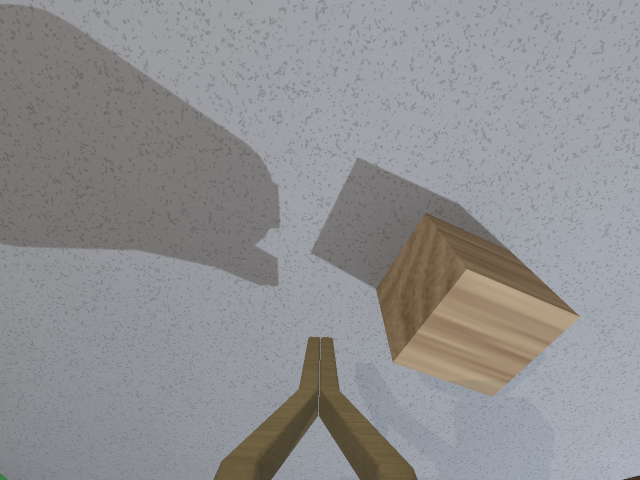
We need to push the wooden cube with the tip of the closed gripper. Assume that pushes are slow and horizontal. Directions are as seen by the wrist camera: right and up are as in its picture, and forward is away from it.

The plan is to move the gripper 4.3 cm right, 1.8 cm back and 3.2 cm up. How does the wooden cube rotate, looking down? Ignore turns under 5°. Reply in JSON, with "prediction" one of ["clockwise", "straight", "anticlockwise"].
{"prediction": "clockwise"}
